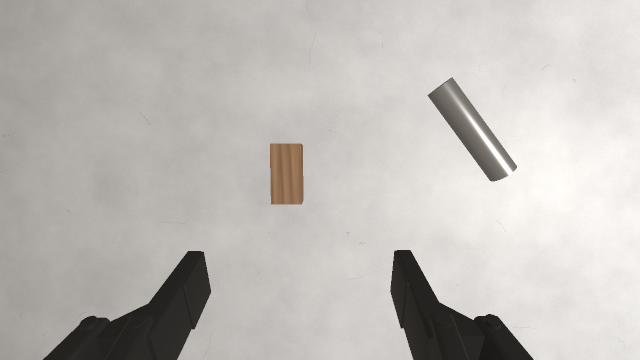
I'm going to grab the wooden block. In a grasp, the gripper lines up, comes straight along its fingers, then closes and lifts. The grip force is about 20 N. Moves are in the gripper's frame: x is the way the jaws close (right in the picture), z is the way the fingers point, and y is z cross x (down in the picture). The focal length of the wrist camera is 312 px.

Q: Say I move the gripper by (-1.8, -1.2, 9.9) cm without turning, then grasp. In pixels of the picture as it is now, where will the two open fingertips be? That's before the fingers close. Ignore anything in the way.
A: (225, 168) and (339, 167)

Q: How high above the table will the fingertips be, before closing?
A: 1.5 cm

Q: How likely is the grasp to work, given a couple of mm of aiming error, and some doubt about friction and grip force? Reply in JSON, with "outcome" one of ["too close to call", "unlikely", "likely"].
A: {"outcome": "likely"}

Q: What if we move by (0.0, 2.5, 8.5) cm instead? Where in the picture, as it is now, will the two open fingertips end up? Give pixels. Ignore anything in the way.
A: (252, 222) and (364, 221)
